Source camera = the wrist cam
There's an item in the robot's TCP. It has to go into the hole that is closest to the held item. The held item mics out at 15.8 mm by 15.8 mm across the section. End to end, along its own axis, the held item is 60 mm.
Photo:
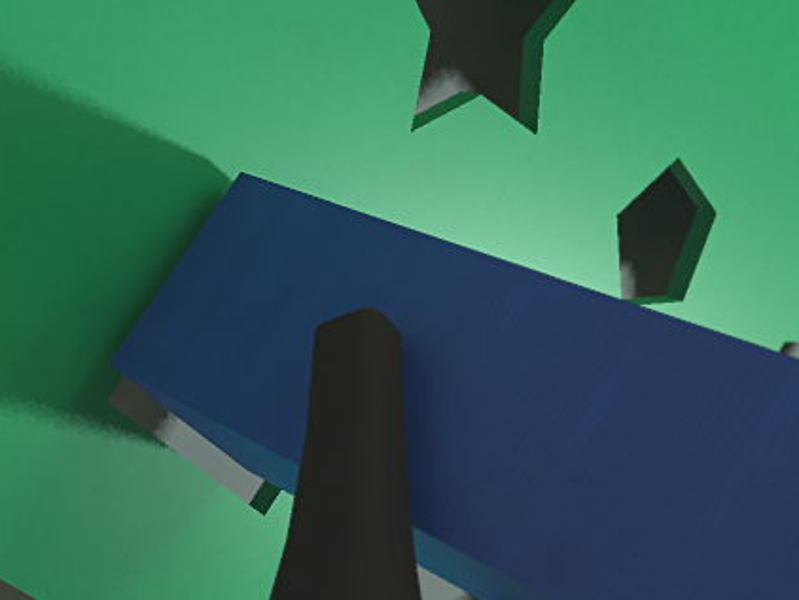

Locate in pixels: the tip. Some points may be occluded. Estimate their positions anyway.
(237,324)
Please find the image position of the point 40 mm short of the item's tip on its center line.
(692,529)
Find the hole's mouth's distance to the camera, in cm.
11.1 cm
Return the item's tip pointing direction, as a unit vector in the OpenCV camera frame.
[-0.65, -0.32, 0.69]
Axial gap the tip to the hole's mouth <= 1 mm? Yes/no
Yes
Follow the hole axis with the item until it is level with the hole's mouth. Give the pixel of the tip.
(233,322)
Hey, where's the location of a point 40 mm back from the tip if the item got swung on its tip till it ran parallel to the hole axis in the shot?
(679,512)
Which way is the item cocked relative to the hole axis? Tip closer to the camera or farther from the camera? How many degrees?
Closer, 3°
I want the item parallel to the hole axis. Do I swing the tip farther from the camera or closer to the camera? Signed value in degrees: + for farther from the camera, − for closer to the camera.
3
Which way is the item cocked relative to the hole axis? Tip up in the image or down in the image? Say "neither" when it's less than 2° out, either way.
neither
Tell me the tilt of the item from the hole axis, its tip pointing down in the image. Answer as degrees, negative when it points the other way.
-1
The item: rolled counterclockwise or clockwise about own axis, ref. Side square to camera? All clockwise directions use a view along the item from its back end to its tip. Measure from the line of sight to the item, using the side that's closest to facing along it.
Clockwise
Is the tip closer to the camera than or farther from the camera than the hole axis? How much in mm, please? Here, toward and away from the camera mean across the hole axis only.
Closer, 3.5 mm
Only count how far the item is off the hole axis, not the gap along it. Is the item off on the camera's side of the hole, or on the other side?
the camera's side
